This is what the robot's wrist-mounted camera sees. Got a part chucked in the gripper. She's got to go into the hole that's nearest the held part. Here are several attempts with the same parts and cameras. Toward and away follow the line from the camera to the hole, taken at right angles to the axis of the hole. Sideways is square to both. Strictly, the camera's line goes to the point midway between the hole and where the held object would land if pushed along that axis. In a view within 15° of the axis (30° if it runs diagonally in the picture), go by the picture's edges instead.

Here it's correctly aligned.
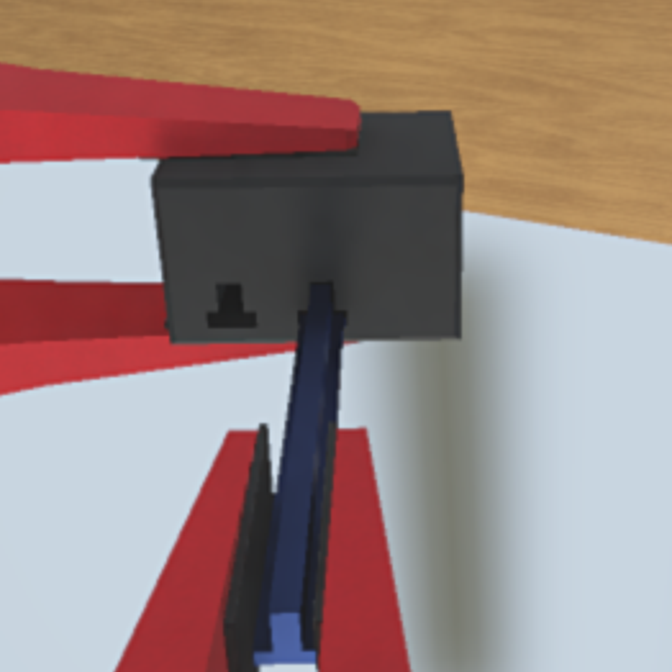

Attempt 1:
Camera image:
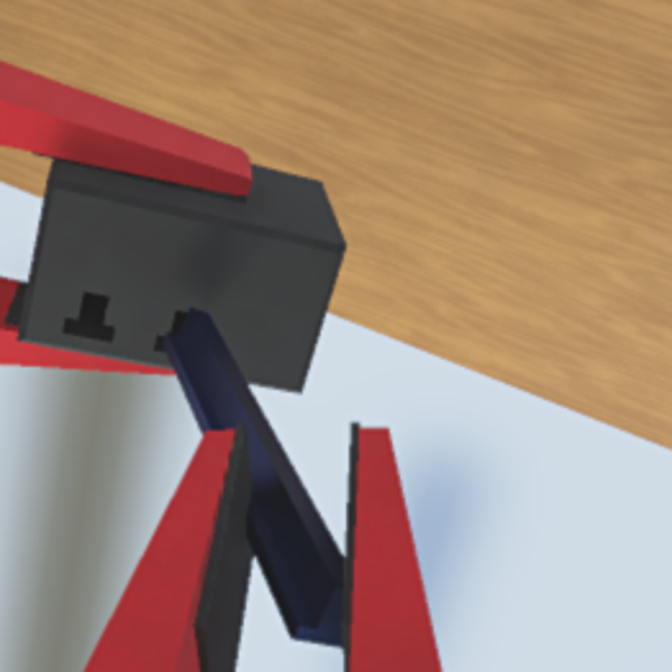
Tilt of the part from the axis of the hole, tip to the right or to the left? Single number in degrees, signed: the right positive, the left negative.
-9.7
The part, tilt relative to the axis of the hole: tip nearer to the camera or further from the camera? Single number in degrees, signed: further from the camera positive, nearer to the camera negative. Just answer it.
2.1
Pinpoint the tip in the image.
(190, 329)
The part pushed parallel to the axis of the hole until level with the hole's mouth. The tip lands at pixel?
(189, 311)

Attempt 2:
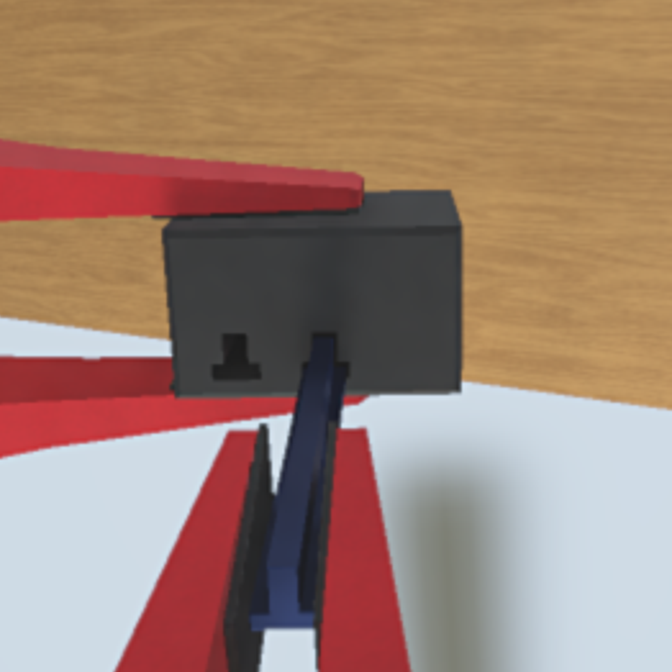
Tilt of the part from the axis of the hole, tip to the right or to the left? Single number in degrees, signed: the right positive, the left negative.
0.0
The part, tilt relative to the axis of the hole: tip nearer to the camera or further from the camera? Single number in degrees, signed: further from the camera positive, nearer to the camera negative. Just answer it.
0.0
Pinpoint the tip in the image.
(324, 357)
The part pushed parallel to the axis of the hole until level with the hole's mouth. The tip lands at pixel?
(324, 357)

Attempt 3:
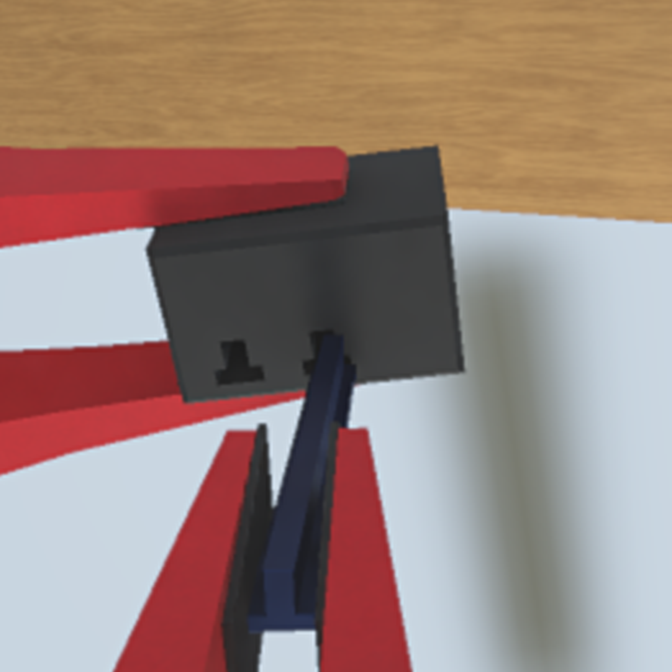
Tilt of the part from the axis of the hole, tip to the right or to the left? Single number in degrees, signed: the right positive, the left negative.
2.7
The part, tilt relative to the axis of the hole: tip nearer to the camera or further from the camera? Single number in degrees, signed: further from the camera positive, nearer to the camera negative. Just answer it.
9.8
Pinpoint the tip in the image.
(334, 355)
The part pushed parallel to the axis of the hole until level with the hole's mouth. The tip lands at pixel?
(334, 353)

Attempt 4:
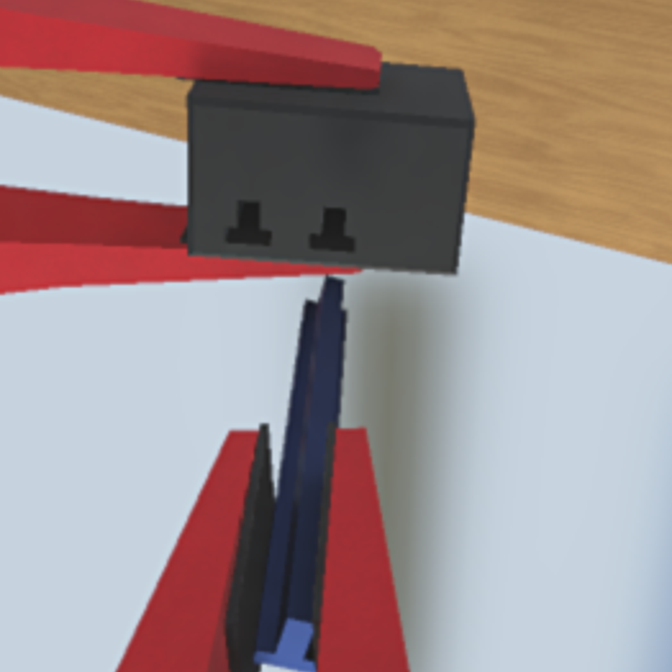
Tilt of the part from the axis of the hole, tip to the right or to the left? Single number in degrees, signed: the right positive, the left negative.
0.2
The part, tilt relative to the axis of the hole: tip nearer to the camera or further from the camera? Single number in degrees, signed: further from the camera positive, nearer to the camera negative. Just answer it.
-2.1
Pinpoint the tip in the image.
(329, 295)
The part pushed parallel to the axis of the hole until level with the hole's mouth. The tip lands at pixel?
(333, 249)

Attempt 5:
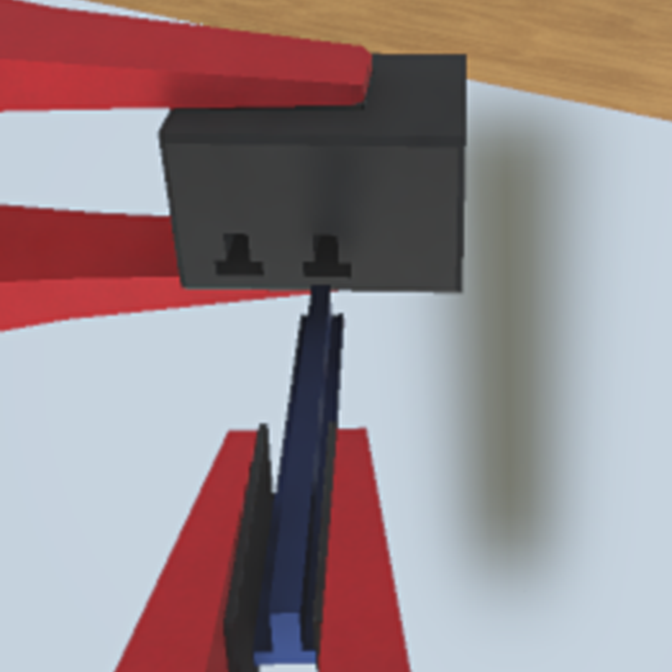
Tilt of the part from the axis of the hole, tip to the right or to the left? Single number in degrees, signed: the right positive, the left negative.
-2.0
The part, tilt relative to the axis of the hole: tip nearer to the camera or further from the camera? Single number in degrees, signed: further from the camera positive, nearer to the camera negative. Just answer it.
7.9
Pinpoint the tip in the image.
(321, 304)
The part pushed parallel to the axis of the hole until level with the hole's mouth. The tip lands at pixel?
(327, 277)

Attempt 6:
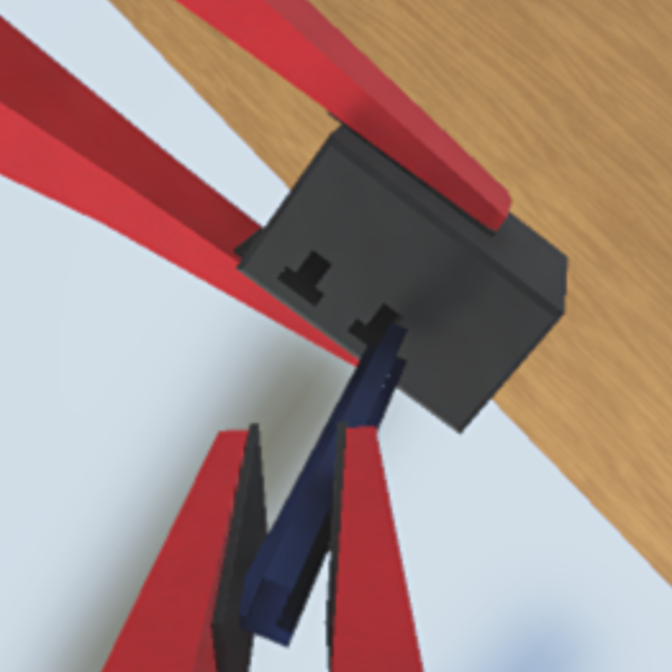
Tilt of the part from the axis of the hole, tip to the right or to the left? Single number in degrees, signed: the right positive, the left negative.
0.0
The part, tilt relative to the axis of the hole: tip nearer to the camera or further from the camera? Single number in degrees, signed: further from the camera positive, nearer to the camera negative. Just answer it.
0.0
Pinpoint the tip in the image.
(391, 343)
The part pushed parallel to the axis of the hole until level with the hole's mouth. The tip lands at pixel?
(396, 332)

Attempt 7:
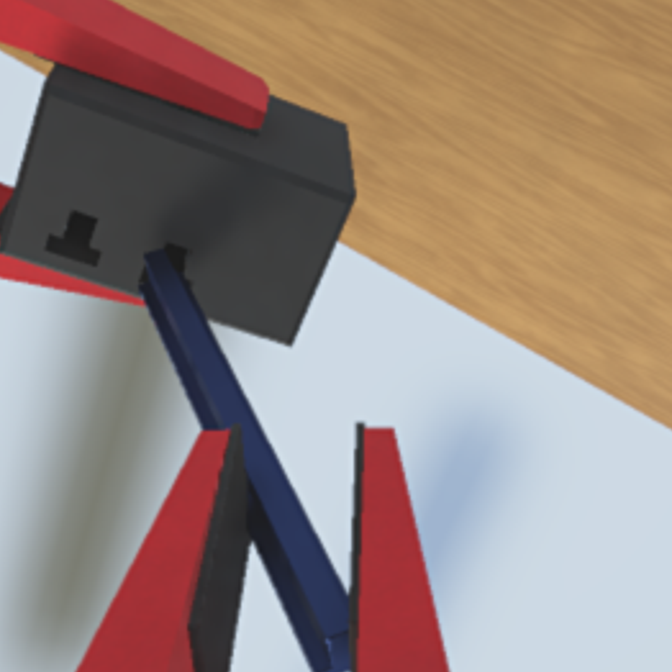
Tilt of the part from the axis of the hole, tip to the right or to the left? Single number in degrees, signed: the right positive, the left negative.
-20.8
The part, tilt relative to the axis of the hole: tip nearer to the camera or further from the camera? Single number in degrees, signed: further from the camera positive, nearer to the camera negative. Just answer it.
-2.4
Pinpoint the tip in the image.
(157, 269)
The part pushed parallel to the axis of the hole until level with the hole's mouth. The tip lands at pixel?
(159, 261)
